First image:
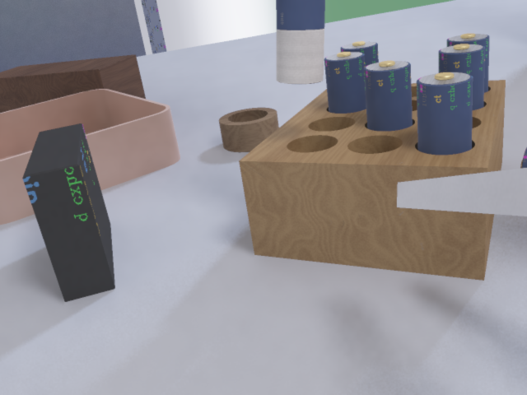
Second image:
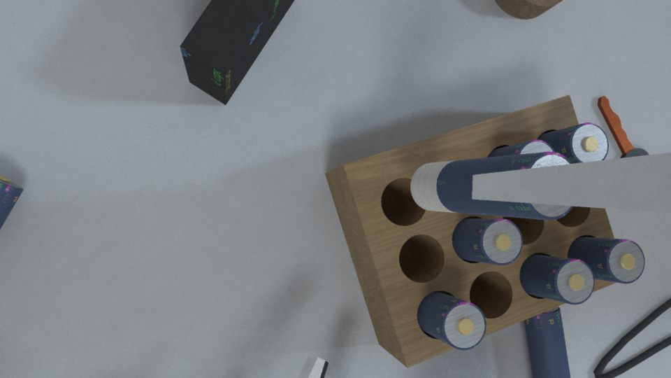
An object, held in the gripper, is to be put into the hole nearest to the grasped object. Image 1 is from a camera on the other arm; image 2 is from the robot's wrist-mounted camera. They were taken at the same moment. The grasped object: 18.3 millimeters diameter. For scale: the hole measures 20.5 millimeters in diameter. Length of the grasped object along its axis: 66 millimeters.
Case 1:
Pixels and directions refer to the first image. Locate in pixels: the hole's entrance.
(312, 143)

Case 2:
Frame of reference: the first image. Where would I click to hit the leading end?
(299, 80)

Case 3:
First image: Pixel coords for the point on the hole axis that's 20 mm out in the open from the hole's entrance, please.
(306, 94)

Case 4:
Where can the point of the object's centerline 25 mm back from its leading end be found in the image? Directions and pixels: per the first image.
(300, 13)

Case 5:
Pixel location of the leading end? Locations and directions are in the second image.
(431, 186)

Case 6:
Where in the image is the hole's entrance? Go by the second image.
(404, 201)

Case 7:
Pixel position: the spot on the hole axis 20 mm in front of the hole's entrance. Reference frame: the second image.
(421, 200)

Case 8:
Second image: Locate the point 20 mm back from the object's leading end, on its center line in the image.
(460, 186)

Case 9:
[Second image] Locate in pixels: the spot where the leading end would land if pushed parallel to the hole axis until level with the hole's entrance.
(409, 190)

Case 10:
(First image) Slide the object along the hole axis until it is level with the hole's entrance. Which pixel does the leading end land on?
(306, 140)

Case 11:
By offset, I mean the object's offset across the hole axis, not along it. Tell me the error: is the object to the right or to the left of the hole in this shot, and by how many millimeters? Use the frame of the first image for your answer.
To the left, 2 millimeters

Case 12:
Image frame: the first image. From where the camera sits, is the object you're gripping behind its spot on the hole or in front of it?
Behind

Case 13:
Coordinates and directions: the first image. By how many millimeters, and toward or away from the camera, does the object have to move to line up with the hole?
5 mm toward the camera.

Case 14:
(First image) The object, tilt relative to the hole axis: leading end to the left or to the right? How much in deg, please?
Left, 7°

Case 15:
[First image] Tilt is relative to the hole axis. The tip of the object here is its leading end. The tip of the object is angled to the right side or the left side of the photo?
It is angled to the left side.

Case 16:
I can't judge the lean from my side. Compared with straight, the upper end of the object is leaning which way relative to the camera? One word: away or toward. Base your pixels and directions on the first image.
away

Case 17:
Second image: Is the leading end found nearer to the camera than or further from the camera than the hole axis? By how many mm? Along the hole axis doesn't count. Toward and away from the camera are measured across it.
Further, 3 mm

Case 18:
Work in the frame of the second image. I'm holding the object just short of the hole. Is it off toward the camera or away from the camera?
It's off away from the camera.
